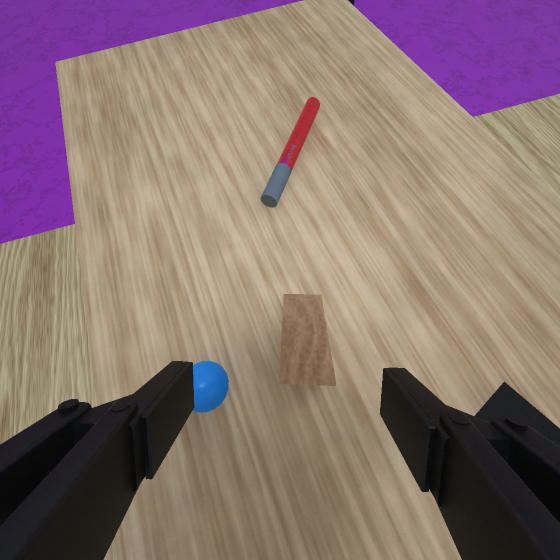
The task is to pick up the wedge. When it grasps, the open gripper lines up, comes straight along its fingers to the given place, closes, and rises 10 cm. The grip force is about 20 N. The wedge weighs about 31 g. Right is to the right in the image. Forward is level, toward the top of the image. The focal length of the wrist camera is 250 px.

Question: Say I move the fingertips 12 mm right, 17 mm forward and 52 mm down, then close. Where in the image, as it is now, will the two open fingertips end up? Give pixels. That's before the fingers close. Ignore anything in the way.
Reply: (243, 354) and (366, 358)

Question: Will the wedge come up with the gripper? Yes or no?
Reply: Yes

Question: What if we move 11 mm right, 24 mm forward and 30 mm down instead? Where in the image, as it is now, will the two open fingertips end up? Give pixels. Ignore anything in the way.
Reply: (236, 337) and (375, 341)

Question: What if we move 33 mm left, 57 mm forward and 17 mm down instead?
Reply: (160, 277) and (296, 279)

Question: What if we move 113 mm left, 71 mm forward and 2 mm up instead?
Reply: (0, 240) and (144, 242)

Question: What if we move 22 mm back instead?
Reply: (186, 445) and (389, 453)
